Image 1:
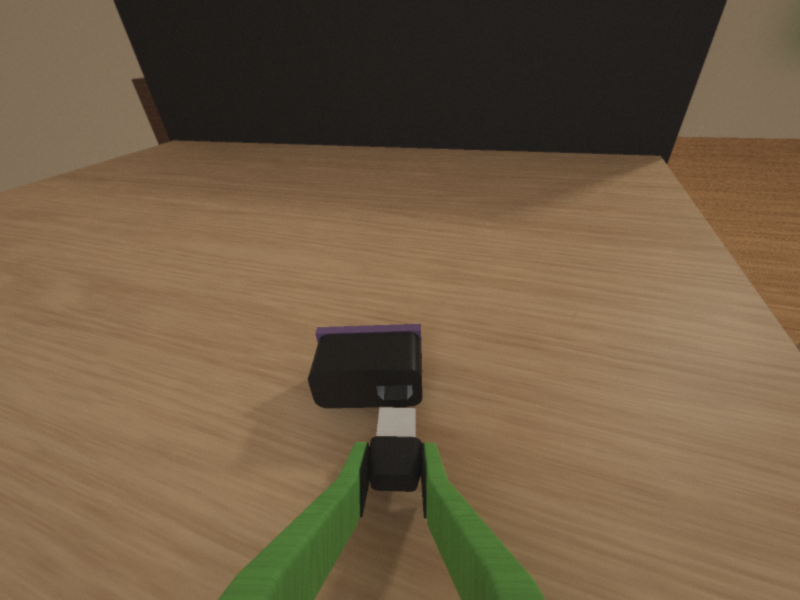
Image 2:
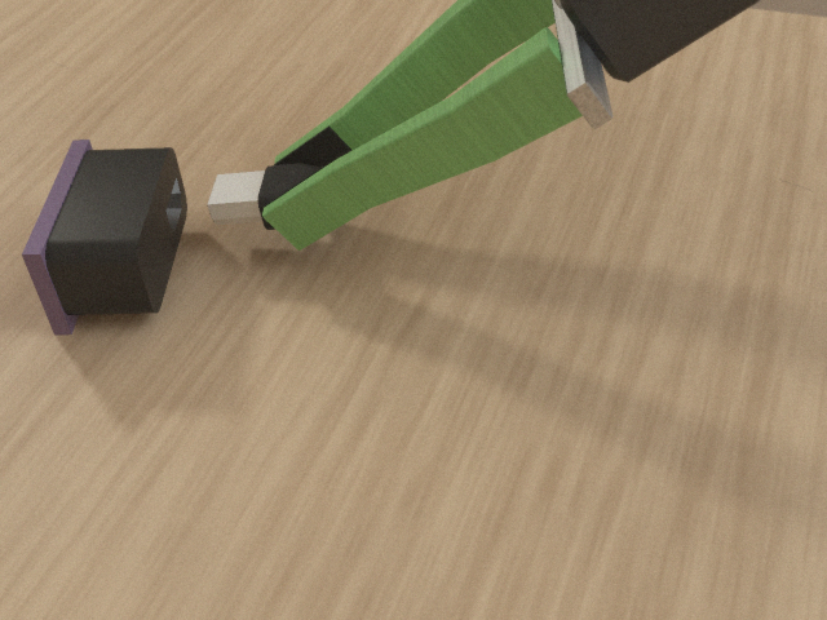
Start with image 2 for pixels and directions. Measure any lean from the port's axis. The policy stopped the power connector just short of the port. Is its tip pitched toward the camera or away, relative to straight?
Its tip is pitched away from the camera.
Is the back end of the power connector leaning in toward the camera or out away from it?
toward
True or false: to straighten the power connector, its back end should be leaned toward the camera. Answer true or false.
false
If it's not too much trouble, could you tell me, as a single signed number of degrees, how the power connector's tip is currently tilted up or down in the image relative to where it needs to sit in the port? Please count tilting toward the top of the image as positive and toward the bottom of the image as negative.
-3°
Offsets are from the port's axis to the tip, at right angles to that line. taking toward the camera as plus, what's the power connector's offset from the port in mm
-1.2 mm
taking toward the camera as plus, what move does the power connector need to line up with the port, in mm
+1.2 mm
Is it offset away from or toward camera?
Away
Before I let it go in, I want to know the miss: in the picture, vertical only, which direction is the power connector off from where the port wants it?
Up
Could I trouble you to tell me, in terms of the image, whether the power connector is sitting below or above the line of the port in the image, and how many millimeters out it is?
Above, 1.2 mm
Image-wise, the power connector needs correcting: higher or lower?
Lower
